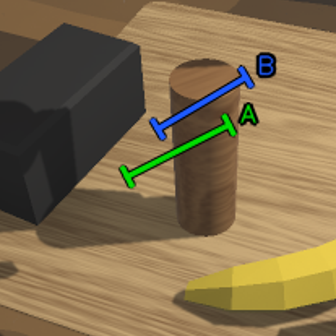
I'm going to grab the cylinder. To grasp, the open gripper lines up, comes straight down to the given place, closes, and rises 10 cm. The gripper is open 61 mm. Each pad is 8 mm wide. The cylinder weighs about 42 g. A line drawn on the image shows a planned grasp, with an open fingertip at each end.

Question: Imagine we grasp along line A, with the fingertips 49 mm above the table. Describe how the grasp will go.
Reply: It's held firmly, and lifts cleanly.
